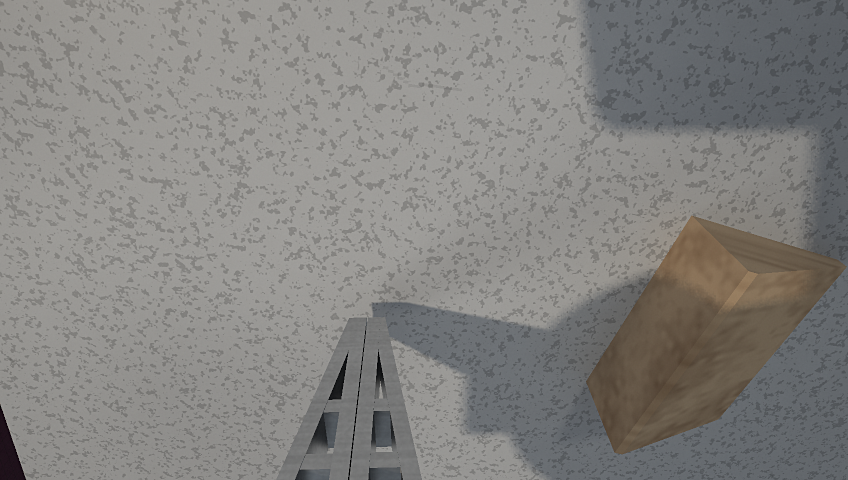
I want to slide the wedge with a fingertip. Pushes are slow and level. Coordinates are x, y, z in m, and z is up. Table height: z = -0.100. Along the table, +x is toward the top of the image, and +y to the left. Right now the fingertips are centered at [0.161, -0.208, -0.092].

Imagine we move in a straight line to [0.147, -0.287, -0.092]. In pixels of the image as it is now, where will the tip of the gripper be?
[710, 372]

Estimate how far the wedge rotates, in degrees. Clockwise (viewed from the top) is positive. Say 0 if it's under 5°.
-45

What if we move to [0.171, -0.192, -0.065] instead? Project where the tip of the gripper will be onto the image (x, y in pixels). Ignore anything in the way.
[259, 390]
